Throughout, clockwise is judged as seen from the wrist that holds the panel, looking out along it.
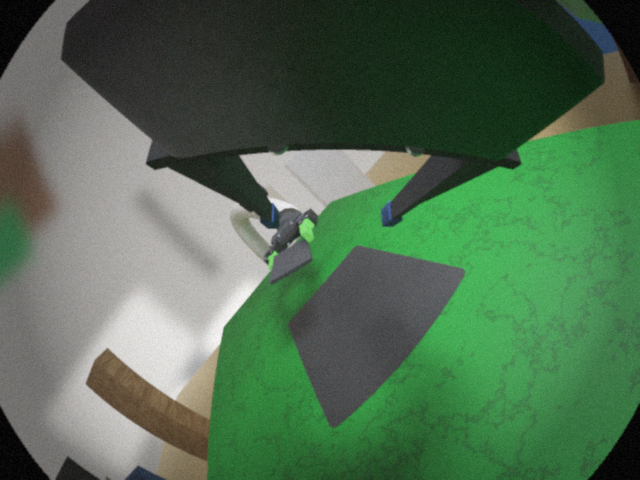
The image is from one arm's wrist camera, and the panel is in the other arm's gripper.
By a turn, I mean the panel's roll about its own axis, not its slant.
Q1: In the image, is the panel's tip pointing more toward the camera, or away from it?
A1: Toward
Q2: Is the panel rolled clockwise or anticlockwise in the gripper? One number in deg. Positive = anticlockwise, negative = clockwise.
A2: 14.5
